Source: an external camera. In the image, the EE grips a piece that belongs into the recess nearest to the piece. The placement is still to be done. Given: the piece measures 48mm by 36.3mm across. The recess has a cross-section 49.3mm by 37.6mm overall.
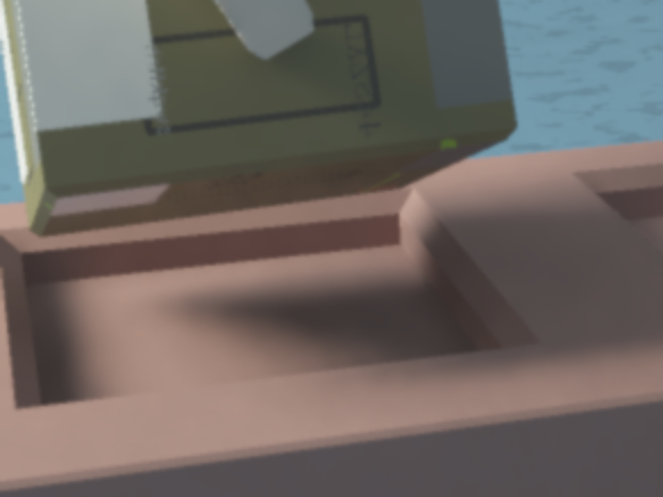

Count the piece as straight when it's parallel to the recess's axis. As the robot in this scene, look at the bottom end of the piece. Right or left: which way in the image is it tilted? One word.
right
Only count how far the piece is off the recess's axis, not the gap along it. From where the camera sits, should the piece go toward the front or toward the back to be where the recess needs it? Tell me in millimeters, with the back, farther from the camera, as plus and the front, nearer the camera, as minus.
+5.9 mm
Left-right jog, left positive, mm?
1.3 mm
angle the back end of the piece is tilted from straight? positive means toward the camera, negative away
-18°
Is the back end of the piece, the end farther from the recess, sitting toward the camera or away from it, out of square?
Away from it
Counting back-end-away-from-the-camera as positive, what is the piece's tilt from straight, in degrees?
18 degrees
